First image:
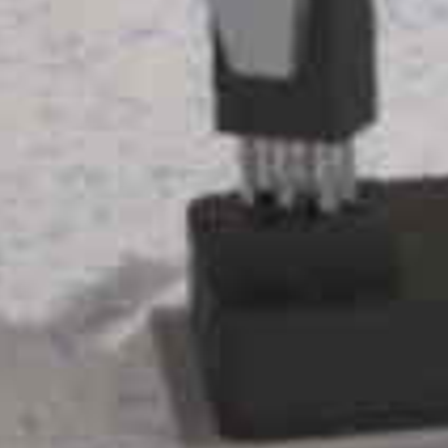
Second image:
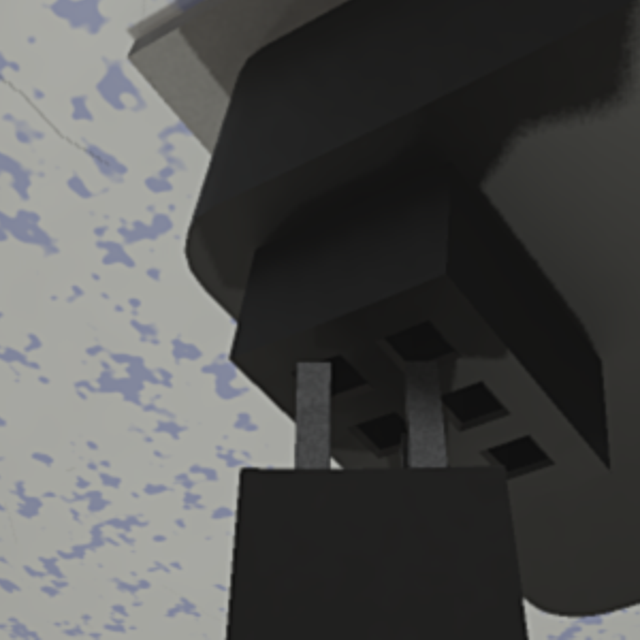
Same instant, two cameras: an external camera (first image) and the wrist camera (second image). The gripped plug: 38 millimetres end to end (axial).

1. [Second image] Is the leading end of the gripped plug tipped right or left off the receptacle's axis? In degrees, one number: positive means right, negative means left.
-6

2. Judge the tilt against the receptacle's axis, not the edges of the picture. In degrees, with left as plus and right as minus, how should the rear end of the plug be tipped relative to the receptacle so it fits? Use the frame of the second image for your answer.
+6°

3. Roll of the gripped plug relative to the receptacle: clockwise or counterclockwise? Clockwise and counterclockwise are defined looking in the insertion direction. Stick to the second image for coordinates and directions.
clockwise

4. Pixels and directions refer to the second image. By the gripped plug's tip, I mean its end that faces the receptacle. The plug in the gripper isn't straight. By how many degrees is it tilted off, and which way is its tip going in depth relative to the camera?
4°, tip away from the camera

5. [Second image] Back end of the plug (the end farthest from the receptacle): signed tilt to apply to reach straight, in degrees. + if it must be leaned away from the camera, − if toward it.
4°

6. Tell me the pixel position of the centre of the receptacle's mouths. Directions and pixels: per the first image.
(312,203)

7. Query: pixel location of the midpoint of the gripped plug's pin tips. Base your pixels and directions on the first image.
(299,198)

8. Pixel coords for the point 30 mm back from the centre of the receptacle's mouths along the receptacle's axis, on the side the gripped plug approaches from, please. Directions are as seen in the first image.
(309,49)

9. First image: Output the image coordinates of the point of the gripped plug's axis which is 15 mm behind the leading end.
(296,118)

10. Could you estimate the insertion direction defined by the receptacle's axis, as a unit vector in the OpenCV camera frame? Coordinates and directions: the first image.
[0.01, 0.97, 0.24]

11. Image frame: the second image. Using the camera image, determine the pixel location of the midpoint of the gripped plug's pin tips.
(365,442)

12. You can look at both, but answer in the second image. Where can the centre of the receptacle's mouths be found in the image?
(428,421)

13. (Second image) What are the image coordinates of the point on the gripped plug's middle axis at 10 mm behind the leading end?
(368,541)

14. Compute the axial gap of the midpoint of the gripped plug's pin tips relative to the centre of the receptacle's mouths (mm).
2.8 mm

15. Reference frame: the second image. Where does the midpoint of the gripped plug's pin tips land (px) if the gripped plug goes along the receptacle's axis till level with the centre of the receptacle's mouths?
(368,416)

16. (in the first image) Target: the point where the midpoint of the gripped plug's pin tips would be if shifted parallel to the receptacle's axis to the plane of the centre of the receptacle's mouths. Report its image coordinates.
(299,213)
